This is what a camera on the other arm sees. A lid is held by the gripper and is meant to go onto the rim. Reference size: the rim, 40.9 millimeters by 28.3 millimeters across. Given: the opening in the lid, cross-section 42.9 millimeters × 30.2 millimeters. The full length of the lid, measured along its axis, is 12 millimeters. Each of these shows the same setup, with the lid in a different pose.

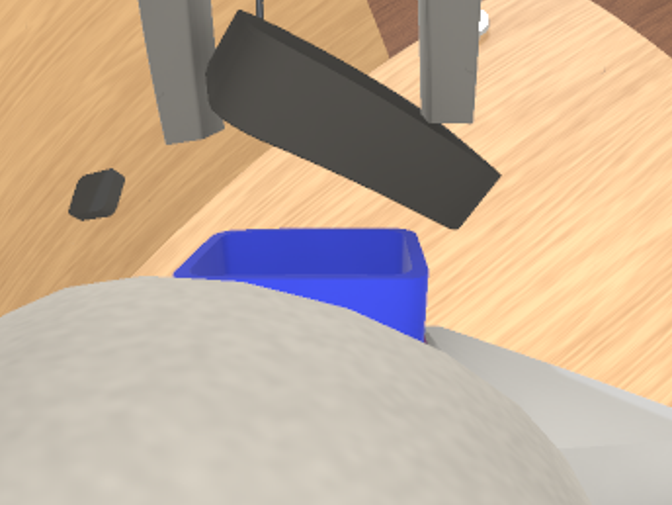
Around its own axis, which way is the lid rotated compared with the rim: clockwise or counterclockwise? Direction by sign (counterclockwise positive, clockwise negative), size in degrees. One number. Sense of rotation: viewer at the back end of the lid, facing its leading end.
24
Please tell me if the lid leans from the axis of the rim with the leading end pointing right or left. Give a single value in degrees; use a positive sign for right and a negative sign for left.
-32
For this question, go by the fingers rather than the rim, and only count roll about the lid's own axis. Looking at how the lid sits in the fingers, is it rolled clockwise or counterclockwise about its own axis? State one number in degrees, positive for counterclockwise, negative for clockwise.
22
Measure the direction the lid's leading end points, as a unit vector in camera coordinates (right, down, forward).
[-0.54, 0.67, 0.51]

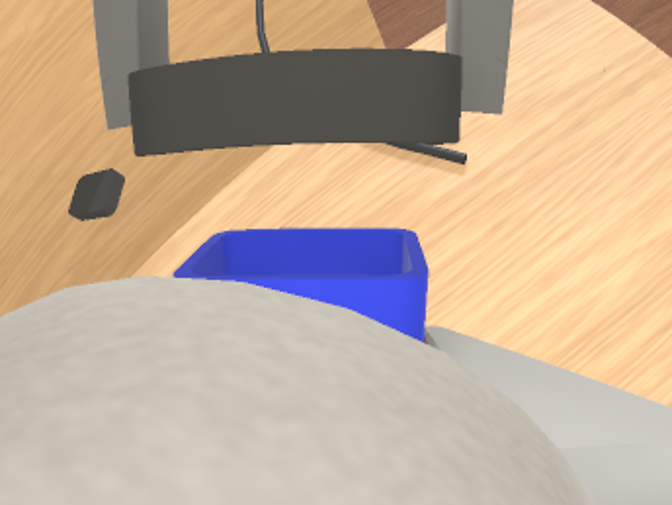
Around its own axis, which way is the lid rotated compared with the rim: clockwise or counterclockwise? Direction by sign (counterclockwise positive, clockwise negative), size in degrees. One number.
0
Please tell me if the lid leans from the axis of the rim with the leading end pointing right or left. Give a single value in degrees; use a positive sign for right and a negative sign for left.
0
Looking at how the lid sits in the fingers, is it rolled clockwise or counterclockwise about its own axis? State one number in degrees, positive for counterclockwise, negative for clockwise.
0
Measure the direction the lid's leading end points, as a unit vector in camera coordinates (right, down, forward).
[0.00, 0.87, 0.49]

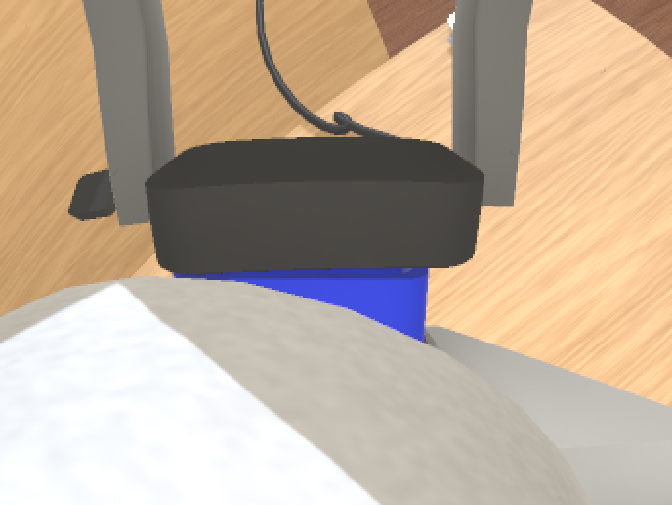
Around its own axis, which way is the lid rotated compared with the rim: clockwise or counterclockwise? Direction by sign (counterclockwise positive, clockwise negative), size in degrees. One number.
6
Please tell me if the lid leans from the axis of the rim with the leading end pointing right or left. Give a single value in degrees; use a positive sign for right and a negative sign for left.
-1
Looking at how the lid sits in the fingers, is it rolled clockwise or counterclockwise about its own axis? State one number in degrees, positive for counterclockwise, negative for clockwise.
0
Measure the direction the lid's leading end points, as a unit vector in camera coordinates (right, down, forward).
[-0.02, 0.82, 0.57]

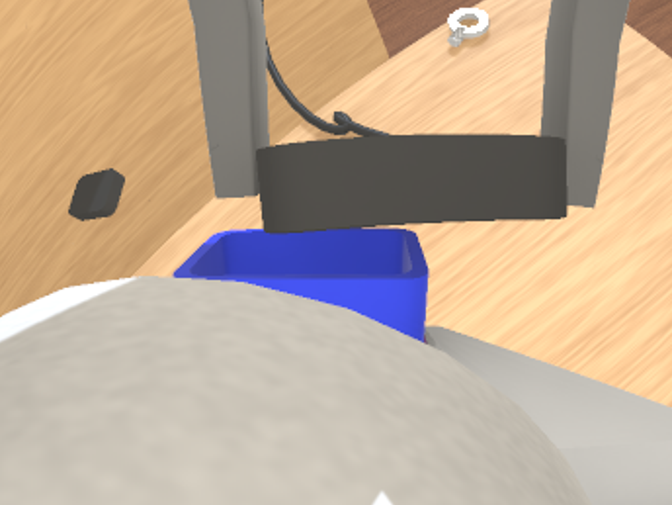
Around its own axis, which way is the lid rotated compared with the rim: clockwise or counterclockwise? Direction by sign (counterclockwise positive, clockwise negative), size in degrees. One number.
5
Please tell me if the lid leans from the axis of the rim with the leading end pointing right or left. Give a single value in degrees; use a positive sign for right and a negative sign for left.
4
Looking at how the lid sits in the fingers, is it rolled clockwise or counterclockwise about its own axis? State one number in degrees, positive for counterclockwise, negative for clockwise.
5
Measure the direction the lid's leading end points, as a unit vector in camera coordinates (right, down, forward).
[0.07, 0.93, 0.35]

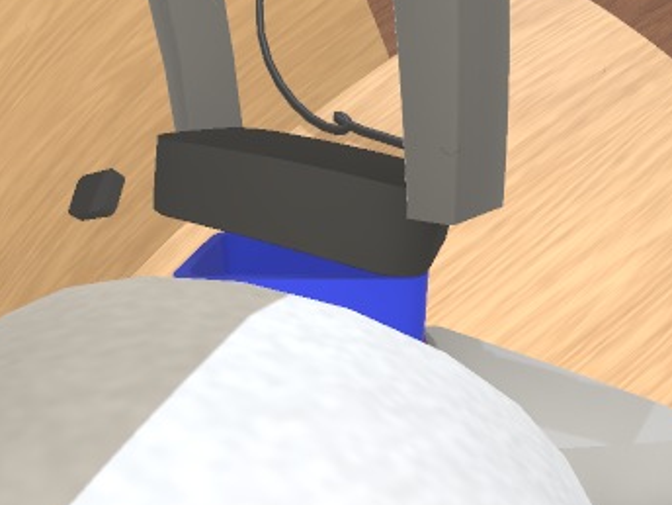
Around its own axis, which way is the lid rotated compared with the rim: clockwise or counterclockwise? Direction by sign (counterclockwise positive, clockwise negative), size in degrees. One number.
-16
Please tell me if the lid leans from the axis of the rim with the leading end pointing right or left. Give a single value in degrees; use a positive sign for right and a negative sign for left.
-11
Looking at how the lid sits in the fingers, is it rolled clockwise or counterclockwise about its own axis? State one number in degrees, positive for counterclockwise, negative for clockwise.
28
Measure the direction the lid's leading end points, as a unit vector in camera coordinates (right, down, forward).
[-0.19, 0.85, 0.50]

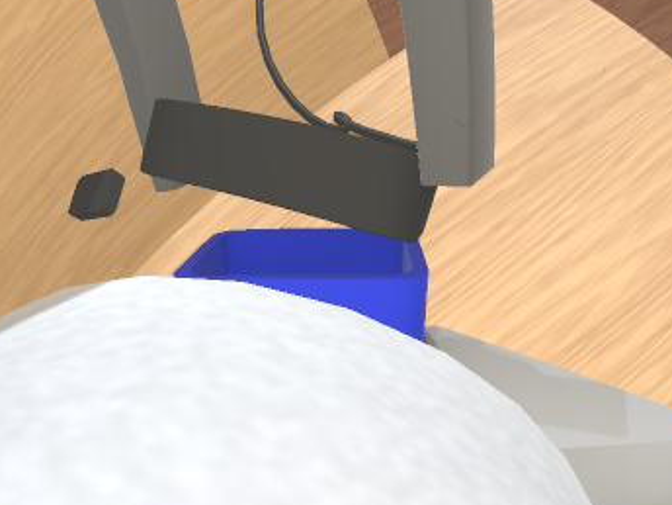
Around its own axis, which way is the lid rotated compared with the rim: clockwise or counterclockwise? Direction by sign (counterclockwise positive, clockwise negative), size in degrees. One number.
-11
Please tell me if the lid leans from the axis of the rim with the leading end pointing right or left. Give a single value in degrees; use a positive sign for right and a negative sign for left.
-17
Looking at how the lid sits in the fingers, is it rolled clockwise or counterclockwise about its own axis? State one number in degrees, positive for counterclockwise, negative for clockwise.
21
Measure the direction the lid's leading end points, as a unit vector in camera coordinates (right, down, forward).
[-0.27, 0.90, 0.34]

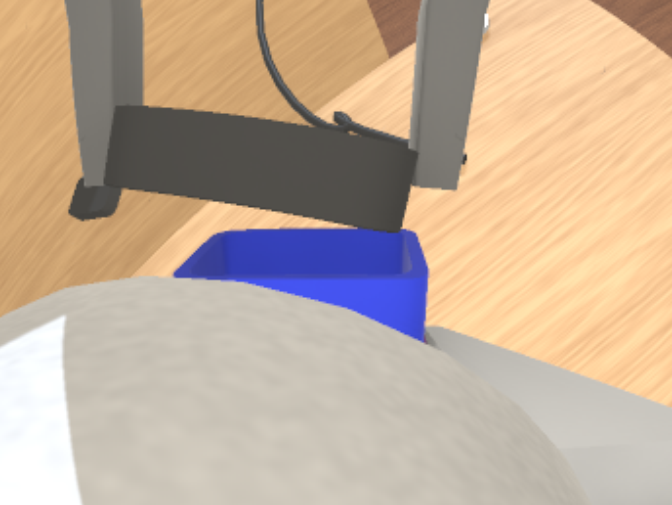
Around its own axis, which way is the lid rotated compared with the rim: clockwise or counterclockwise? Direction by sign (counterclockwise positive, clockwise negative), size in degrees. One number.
1
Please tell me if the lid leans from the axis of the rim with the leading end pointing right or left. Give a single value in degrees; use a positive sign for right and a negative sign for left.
-14
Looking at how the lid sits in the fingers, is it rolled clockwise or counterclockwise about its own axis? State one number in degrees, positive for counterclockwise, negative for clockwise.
0
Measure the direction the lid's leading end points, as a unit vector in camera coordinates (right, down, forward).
[-0.21, 0.92, 0.34]

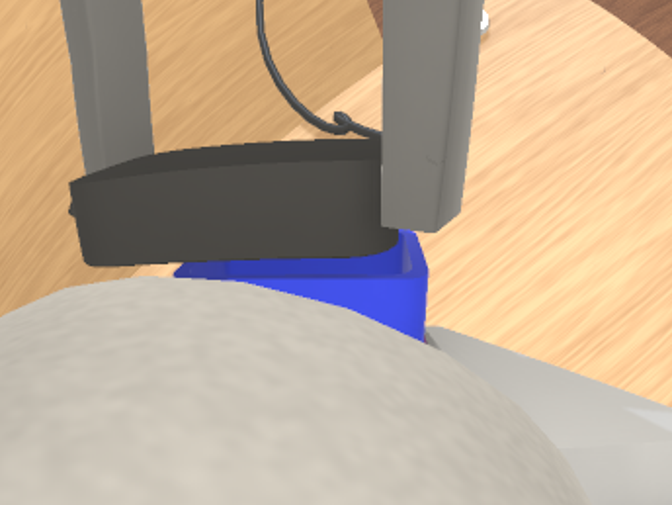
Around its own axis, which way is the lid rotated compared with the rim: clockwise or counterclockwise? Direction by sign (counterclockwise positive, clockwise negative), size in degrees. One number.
0
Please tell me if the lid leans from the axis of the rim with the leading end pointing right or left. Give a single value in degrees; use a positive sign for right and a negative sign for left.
0
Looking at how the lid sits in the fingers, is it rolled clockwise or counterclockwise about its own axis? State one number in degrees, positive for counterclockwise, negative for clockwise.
25
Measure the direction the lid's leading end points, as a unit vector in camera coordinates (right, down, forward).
[0.01, 0.87, 0.50]
